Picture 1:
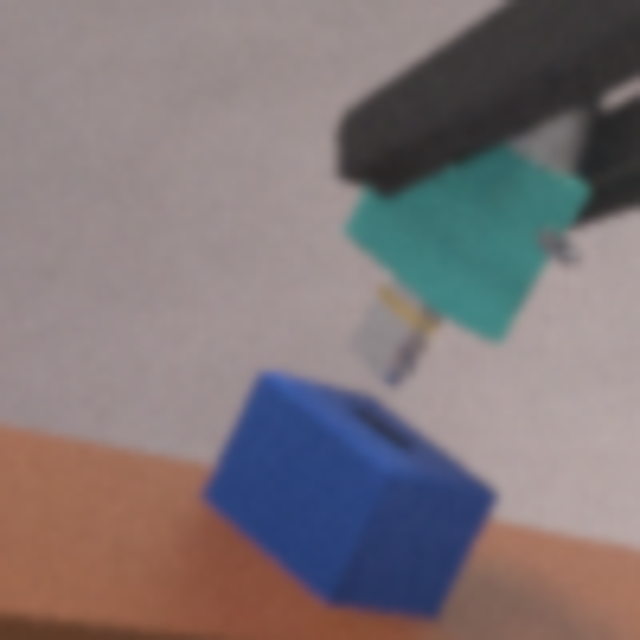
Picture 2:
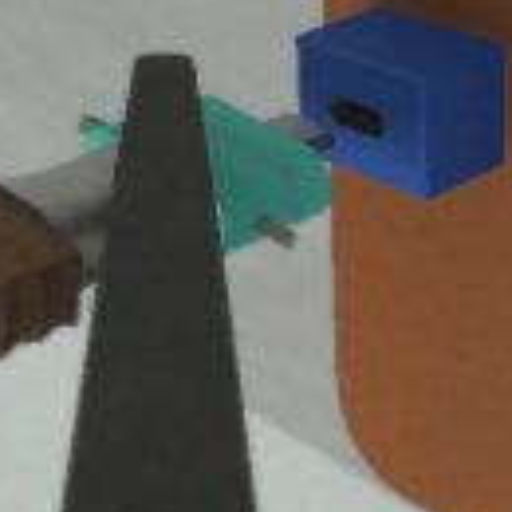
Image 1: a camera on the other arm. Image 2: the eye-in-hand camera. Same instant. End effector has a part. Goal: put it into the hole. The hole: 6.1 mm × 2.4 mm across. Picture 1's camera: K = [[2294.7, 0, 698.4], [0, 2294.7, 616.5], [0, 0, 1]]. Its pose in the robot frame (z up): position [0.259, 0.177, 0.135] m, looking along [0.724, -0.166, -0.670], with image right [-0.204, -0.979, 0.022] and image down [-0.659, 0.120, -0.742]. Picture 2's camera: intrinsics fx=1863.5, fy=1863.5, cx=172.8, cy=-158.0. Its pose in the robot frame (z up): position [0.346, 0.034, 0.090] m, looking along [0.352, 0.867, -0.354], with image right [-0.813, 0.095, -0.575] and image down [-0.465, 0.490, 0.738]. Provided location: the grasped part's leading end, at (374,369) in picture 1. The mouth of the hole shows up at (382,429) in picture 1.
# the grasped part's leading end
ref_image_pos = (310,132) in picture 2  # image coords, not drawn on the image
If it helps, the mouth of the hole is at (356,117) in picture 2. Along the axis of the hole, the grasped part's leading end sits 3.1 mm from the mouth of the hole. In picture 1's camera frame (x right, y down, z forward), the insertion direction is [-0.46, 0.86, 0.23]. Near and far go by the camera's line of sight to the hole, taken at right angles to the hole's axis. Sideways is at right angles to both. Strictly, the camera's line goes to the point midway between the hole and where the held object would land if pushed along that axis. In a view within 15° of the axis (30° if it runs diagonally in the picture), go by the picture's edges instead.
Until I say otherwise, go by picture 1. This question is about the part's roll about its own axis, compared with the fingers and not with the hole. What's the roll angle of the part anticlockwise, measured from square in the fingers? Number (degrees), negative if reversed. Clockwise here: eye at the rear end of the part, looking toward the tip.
0
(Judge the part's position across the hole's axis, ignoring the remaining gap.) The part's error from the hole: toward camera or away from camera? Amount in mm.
Away from camera, 1 mm.
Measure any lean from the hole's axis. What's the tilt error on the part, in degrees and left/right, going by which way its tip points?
3° left
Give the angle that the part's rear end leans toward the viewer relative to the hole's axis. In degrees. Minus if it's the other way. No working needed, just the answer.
0
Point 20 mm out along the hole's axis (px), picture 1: (522,141)
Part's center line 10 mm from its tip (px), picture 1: (451,230)
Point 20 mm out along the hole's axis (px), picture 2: (160,198)
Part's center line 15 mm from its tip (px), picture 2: (168,187)
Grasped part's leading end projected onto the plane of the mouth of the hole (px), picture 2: (338,120)
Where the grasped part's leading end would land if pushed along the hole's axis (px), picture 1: (353,412)
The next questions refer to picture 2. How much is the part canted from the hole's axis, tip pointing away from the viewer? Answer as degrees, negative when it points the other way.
3
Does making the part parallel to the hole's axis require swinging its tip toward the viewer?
Yes
